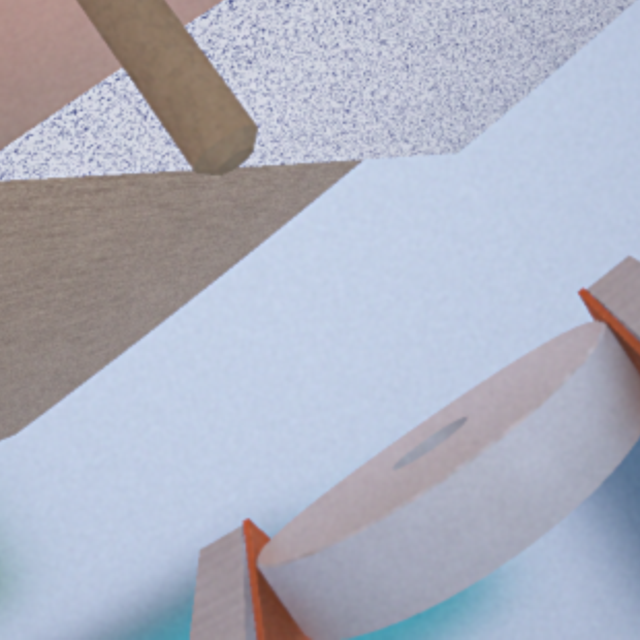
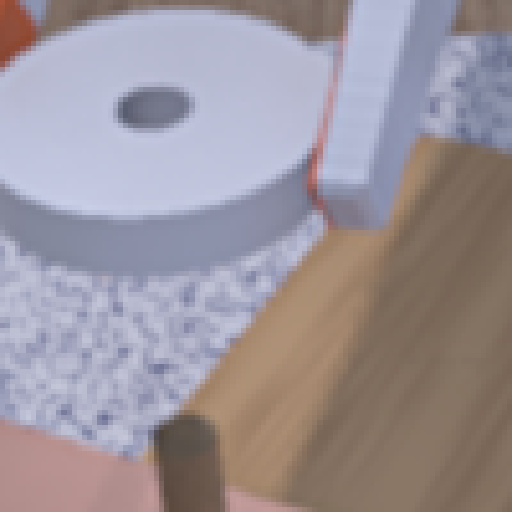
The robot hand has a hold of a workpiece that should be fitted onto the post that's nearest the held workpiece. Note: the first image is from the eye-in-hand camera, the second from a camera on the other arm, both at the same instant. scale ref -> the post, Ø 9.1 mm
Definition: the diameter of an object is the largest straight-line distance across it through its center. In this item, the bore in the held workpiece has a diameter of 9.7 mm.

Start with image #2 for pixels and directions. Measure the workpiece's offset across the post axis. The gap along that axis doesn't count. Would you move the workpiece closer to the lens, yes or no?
Yes

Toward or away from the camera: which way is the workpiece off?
Away from the camera

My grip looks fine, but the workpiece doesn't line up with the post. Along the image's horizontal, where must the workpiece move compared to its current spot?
To the left of it.
